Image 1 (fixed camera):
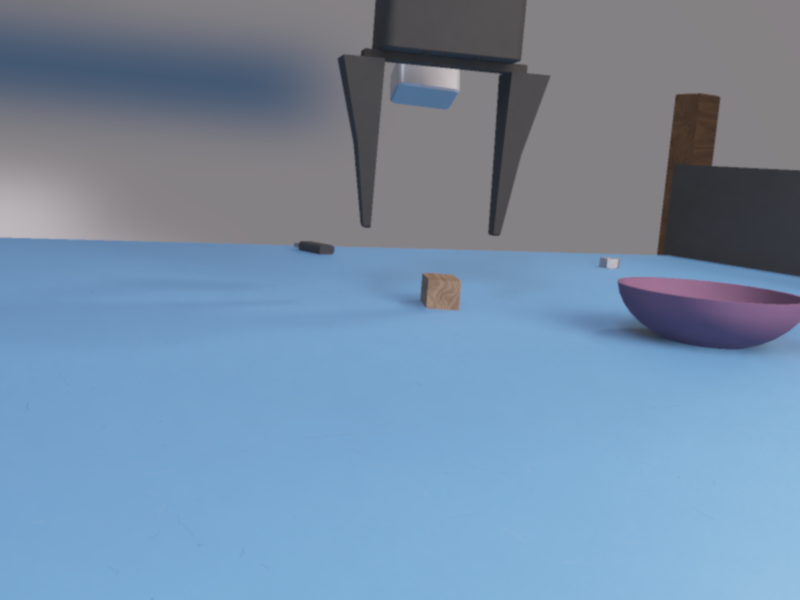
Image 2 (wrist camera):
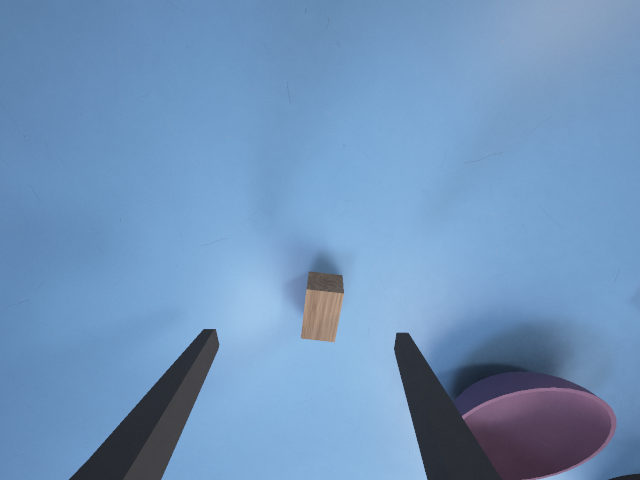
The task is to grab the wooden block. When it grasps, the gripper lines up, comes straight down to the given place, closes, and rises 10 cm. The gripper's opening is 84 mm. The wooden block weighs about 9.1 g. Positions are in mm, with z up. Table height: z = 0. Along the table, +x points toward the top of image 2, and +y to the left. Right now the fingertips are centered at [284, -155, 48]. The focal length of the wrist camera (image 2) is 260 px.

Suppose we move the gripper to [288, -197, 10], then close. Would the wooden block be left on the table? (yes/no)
yes

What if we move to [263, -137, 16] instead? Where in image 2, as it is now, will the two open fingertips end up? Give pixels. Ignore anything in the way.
[215, 322] and [350, 325]

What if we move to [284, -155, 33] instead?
[228, 316] and [388, 318]

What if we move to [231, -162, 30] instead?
[254, 379] and [389, 382]

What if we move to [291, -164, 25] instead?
[249, 295] and [405, 297]

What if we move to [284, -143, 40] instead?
[200, 324] and [367, 327]

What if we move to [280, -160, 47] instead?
[230, 341] and [405, 344]

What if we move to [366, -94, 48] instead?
[6, 155] and [244, 155]

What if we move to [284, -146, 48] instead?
[200, 336] and [377, 339]
